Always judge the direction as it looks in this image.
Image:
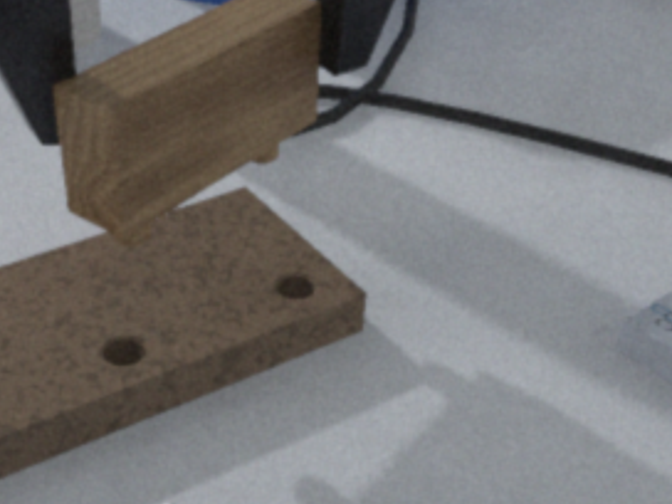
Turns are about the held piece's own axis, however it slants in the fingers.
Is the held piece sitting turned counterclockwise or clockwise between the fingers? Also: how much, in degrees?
22° counterclockwise

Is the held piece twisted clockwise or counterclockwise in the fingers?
Counterclockwise
